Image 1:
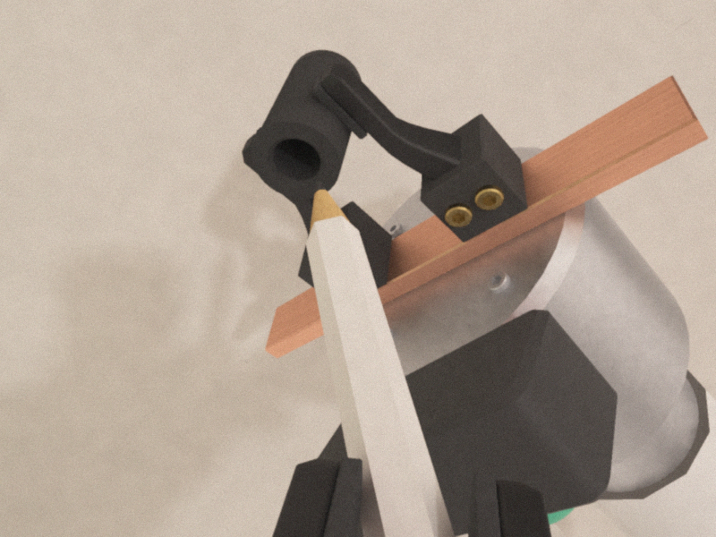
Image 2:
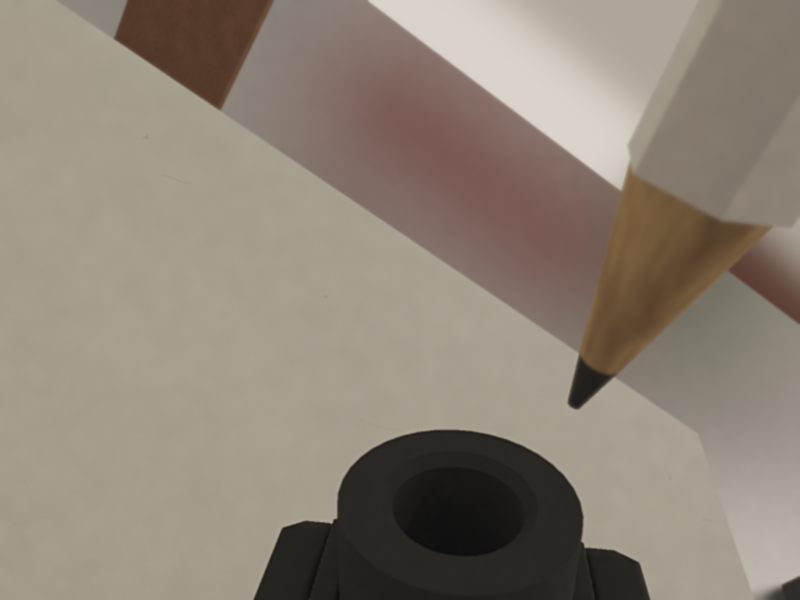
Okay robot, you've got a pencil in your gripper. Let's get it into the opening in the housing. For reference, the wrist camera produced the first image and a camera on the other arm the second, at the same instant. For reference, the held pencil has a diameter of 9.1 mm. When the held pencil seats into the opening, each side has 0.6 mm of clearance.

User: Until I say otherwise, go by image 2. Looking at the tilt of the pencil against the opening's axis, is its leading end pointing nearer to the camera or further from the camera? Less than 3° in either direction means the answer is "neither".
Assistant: Further

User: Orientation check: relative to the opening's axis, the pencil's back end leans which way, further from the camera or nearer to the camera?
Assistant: Nearer

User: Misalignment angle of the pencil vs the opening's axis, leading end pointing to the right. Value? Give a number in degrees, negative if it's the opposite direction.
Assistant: -16

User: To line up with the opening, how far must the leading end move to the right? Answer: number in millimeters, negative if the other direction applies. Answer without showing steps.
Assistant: -7.4

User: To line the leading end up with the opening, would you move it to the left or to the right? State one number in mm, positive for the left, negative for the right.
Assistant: 7.4

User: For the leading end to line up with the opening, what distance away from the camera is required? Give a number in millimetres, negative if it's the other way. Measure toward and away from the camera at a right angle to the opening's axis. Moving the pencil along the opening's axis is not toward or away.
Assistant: 2.0

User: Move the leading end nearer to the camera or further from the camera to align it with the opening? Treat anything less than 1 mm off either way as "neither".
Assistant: Further
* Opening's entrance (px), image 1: [295, 162]
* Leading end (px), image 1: [318, 183]
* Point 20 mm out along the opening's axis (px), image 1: [271, 224]
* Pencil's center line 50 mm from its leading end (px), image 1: [375, 406]
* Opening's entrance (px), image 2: [458, 497]
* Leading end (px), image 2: [573, 404]
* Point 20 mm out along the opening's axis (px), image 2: [473, 249]
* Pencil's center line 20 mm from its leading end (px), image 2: [745, 113]
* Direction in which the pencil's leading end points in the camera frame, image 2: [-0.25, 0.79, 0.56]
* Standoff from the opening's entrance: 10.5 mm
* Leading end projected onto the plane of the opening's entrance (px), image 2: [556, 531]
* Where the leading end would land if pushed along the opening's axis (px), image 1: [328, 153]

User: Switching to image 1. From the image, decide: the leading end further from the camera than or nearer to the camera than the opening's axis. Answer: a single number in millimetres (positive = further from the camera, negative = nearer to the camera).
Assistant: -5.2

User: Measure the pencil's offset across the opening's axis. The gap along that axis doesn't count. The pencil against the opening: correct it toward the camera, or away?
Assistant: away
